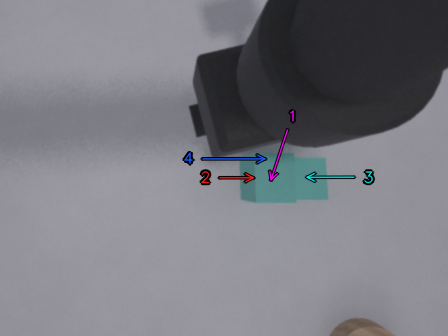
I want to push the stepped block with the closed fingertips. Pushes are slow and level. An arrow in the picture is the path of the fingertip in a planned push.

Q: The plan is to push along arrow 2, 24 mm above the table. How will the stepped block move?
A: It slides along with almost no turn.
